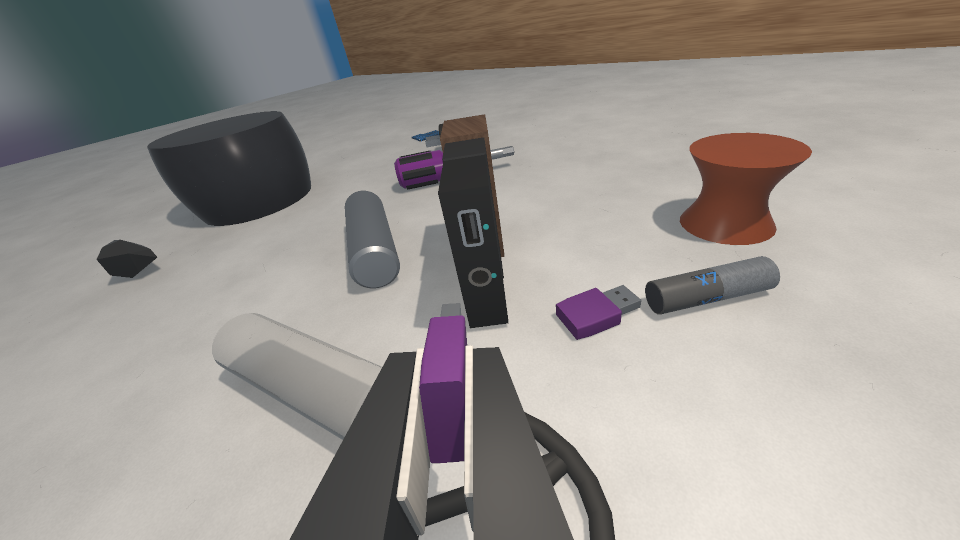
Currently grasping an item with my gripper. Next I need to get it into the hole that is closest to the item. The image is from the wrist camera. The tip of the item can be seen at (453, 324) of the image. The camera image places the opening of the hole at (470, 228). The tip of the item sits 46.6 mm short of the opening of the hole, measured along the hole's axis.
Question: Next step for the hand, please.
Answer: Tilt the item's rear end 15 deg away from the camera, pivoting on its leading end. Twist it 6 deg counterclockwise, as seen from its rear end. Shift the item 4.6 mm right and 1.3 mm towards the camera. Then push it straight in.

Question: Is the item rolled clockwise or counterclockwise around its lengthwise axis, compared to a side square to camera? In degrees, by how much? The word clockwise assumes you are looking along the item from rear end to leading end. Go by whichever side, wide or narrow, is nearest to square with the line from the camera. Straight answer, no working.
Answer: 9 deg counterclockwise
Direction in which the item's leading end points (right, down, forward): [-0.05, -0.35, 0.94]
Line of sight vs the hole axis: 29 deg
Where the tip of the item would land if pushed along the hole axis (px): (457, 231)
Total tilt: 15 deg
